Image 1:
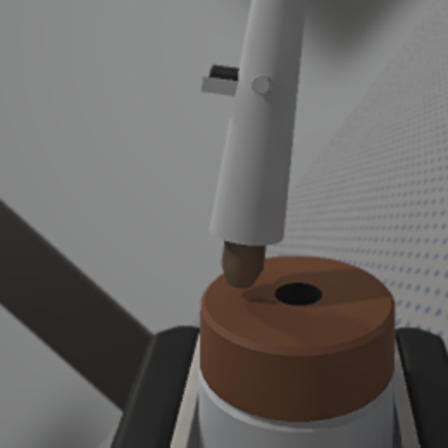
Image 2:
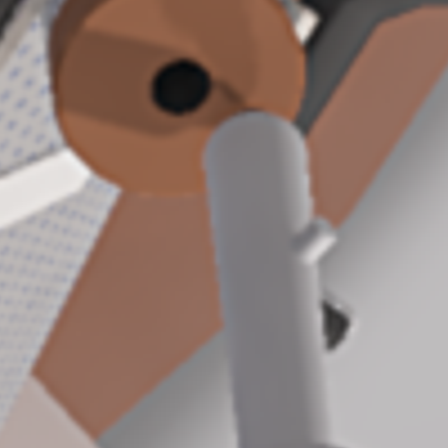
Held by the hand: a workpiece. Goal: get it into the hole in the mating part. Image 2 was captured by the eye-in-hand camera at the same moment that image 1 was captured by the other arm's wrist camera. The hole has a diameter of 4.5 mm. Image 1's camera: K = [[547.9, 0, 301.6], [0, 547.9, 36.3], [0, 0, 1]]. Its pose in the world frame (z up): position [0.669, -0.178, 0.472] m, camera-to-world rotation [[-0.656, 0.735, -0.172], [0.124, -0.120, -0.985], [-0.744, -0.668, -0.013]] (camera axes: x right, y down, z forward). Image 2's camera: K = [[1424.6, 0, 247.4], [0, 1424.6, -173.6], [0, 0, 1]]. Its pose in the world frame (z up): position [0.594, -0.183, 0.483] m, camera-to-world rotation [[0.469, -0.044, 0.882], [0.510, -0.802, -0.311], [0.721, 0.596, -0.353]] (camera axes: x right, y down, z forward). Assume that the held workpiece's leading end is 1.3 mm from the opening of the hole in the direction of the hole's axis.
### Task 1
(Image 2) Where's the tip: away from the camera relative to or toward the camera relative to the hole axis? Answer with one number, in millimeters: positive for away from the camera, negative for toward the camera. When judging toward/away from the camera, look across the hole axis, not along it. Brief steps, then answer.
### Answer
Image 2: tip at x=251, y=123, hole at x=181, y=87
Image 1: tip at x=240, y=282, hole at x=298, y=293
Let g be the gap along the axis, d the offset away from image 2's camera, and s the offset to the right in image 2
s ≈ 3.8 mm
In image 2 it looks 3.9 mm out along the axis: 0.5 g + 0.87 d - 0.03 s = 3.9
In image 1 it looks 0.8 mm out along the axis: 0.9 g + 0.26 d - 0.36 s = 0.8
Solving: g = 1.3 mm, d = 3.9 mm
Final answer: 3.9

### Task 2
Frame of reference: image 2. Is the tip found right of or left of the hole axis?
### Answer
Right

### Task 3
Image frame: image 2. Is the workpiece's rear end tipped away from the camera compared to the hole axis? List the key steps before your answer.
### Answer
Tip at x=251, y=123
20 mm back along its center line: x=270, y=303
If it were straight, that would be at x=320, y=300
The difference has a component of 13.3 px toward the camera
At about 14.43 px/mm, that's 13.3 / 14.43 = 0.9 mm
Its rear end leans asin(0.9 / 20) = 3° that way, so its tip points away from the camera
Final answer: No

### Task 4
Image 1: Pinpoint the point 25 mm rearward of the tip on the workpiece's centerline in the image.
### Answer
x=277, y=13

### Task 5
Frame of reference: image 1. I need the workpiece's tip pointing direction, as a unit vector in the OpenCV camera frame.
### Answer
[-0.13, 0.99, -0.06]

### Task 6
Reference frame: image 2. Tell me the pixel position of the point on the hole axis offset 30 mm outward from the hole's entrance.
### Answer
x=271, y=376

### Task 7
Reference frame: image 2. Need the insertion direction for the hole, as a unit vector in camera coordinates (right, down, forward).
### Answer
[-0.19, -0.31, 0.93]

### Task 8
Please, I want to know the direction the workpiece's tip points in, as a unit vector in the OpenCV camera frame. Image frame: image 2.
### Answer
[-0.05, -0.31, 0.95]

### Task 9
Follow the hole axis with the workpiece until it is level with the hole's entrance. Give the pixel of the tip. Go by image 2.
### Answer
x=247, y=114

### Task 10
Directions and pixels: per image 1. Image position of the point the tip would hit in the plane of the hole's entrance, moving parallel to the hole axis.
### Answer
x=239, y=296

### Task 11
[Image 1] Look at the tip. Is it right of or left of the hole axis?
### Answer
Left
